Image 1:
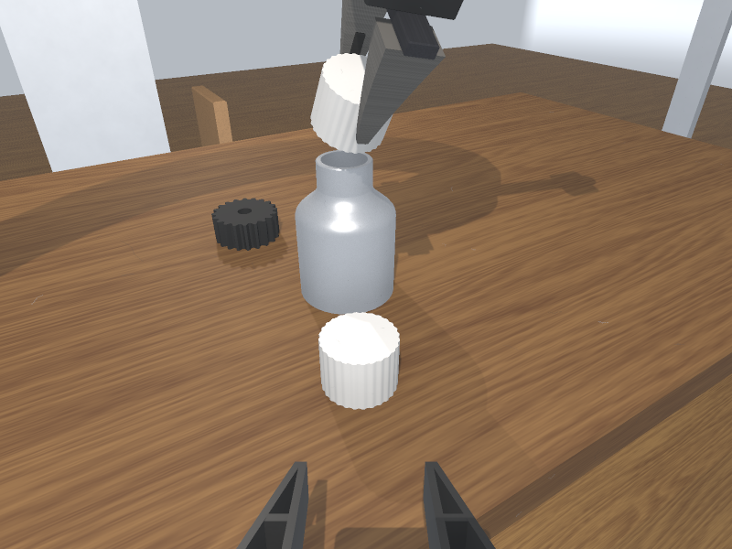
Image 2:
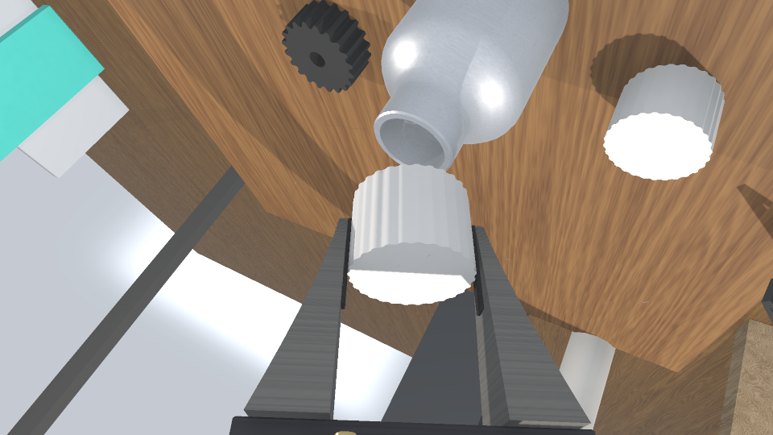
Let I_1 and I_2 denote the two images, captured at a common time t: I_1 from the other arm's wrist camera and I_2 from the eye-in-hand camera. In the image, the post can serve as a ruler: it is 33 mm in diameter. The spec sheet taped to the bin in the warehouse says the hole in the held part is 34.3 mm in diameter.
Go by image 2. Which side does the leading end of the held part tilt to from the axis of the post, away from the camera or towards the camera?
away

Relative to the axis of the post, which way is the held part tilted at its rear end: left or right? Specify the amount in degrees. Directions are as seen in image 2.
24 deg right

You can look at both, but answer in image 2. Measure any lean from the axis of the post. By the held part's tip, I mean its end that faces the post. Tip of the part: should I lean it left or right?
Right.

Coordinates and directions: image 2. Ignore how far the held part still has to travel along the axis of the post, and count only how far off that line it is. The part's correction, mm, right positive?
-10.3 mm
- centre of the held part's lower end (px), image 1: [347, 126]
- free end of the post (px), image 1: [344, 159]
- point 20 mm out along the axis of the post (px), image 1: [343, 123]
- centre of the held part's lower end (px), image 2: [410, 202]
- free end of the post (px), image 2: [411, 145]
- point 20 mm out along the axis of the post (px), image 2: [386, 186]
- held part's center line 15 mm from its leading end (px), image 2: [411, 238]
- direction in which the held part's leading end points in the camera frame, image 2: [0.02, -0.81, 0.59]
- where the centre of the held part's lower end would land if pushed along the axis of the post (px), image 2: [436, 157]
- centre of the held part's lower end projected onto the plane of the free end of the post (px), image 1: [348, 165]

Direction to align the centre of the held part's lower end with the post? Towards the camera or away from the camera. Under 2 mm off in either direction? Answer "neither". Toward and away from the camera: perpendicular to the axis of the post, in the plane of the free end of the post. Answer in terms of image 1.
away

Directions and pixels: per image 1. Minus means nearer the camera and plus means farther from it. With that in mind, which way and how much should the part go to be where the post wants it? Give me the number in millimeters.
+10.3 mm

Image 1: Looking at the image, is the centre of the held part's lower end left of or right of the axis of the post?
right

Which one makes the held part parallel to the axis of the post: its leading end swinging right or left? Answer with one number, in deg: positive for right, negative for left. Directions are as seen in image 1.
15

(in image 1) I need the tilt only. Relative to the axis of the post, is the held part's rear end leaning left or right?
right
